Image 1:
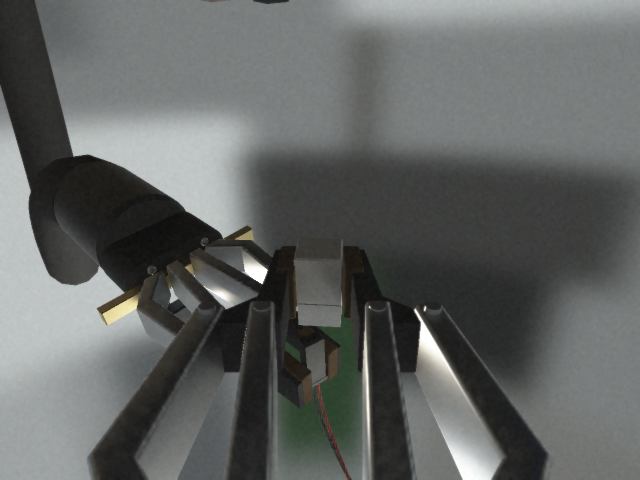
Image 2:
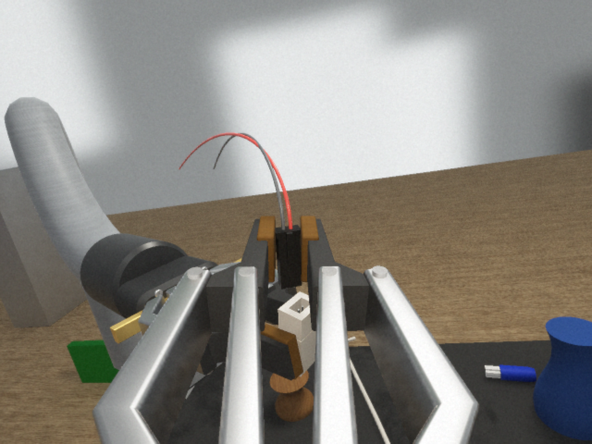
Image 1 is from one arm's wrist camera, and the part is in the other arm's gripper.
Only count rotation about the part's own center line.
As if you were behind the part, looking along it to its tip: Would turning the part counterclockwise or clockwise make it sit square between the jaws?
clockwise
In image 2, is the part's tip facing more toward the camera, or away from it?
away
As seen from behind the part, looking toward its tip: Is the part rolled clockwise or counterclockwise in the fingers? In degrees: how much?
counterclockwise, 15 deg
